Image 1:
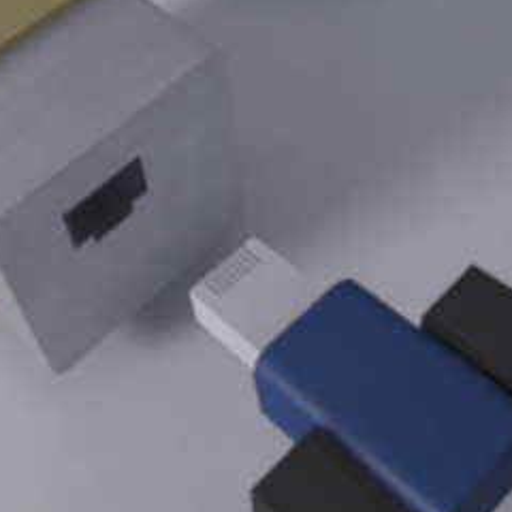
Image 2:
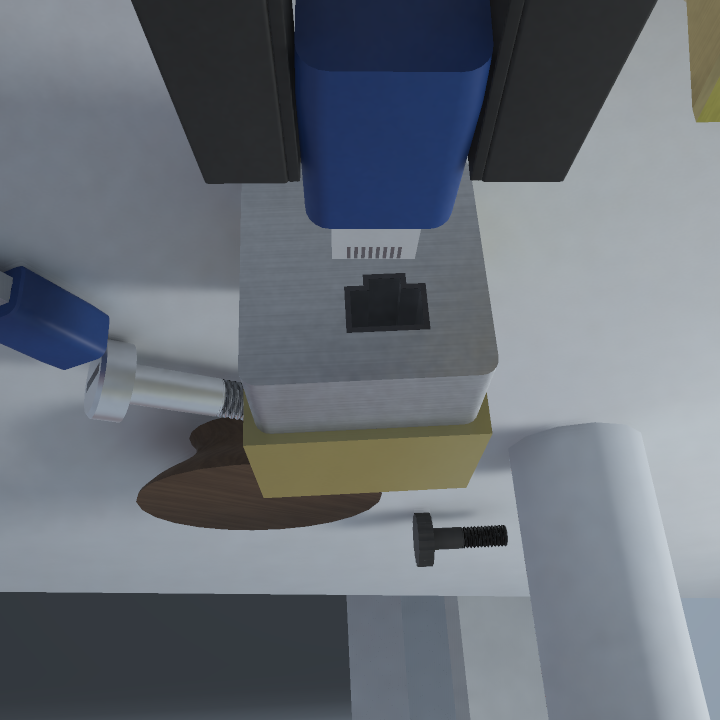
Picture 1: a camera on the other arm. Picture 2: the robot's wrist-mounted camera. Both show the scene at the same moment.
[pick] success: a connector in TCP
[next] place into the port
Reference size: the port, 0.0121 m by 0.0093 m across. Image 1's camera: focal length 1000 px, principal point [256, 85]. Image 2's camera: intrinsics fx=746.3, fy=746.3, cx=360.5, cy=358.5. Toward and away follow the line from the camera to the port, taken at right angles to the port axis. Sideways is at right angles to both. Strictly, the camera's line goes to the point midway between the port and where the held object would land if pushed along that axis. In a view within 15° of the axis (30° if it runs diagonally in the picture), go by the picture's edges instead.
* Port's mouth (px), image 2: [386, 307]
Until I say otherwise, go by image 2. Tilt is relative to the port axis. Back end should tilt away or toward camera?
away
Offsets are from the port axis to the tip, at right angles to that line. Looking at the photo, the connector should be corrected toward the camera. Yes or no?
No
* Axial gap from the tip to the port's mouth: 21 mm
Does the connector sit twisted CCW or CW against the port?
It sits twisted 2° CW.
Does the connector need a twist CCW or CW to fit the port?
It needs a 2° twist CCW.
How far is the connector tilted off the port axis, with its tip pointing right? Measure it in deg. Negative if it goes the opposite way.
-1
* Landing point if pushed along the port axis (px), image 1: [121, 186]
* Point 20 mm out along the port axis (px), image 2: [392, 238]
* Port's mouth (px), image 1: [107, 202]
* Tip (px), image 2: [372, 238]
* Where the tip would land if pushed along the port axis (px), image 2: [369, 313]
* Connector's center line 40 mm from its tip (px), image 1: [468, 477]
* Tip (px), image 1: [224, 277]
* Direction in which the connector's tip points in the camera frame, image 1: [-0.68, -0.44, 0.58]
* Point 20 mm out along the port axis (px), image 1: [202, 288]
